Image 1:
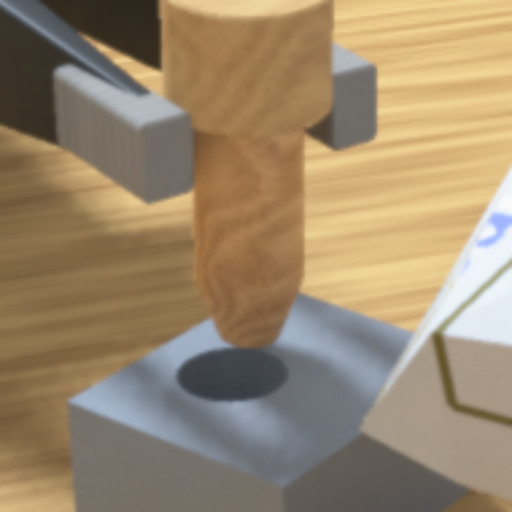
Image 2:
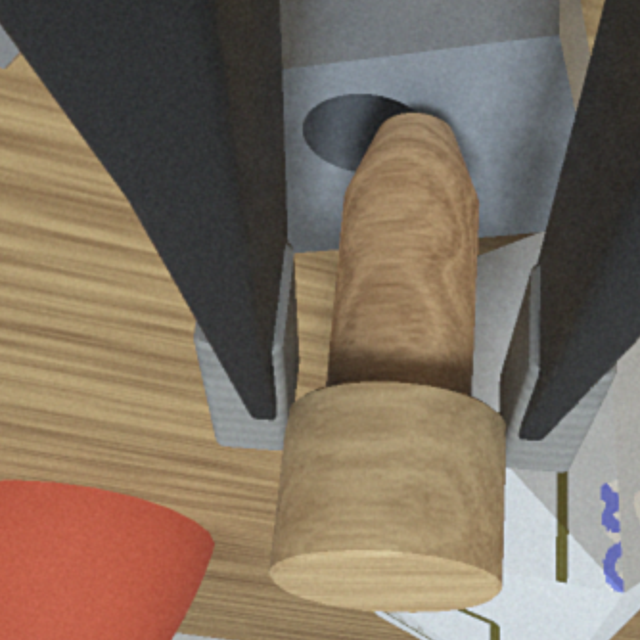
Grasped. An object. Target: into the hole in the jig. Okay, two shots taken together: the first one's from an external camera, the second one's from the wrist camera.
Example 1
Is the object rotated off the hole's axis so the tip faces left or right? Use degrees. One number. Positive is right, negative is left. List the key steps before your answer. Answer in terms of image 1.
Tip at [249, 332]
50 mm back along its center line: [247, 52]
If it were straight, that would be at [241, 48]
The difference has a component of 6.5 px right
At about 6.51 px/mm, that's 6.5 / 6.51 = 1.0 mm
Its back end leans asin(1.0 / 50) = 1° that way, so its tip points left
Final answer: -1
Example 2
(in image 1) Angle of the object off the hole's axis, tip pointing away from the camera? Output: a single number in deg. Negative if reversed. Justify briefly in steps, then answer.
Tip at [249, 332]
50 mm back along its center line: [247, 52]
If it were straight, that would be at [241, 48]
The difference has a component of 3.3 px closer to the camera
At about 2.44 px/mm, that's 3.3 / 2.44 = 1.4 mm
Its back end leans asin(1.4 / 50) = 2° that way, so its tip points farther from the camera
Final answer: 2
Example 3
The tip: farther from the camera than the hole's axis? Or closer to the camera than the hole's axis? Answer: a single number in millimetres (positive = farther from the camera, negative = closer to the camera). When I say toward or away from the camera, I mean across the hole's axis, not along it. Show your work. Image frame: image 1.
Image 1: tip at [249, 332], hole at [232, 374]
Image 2: tip at [416, 136], hole at [367, 135]
Let g be the gap along the axis, d the offset away from image 1's camera, and s the offset to the right in image 1
s ≈ 3.0 mm
In image 1 it looks 6.8 mm out along the axis: 0.87 g + 0.49 d = 6.8
In image 2 it looks -0.6 mm out along the axis: 0.8 g - 0.52 d + 0.3 s = -0.6
Solving: g = 3.3 mm, d = 8.0 mm
Final answer: 8.0
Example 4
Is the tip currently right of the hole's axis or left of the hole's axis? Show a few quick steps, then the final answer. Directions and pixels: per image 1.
Tip at [249, 332], hole at [232, 374]
Gap along the axis ≈ 3.3 mm
Pushed straight in, it lands at [250, 350]
Its miss has a component of 18.4 px right
Scale that way ≈ 6.16 px/mm
Offset = 18.4 / 6.16 = 3.0 mm
Final answer: right
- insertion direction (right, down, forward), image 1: [-0.03, 0.88, 0.48]
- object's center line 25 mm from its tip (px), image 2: [405, 301]
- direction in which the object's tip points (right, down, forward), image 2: [0.05, -0.90, 0.42]
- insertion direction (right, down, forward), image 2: [0.05, -0.89, 0.46]
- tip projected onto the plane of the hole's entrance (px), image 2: [417, 116]
